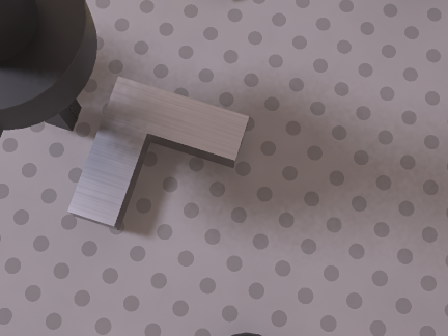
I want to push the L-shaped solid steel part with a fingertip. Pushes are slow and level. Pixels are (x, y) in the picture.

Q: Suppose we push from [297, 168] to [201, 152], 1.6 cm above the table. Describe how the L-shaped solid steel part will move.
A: It slides along with almost no turn.
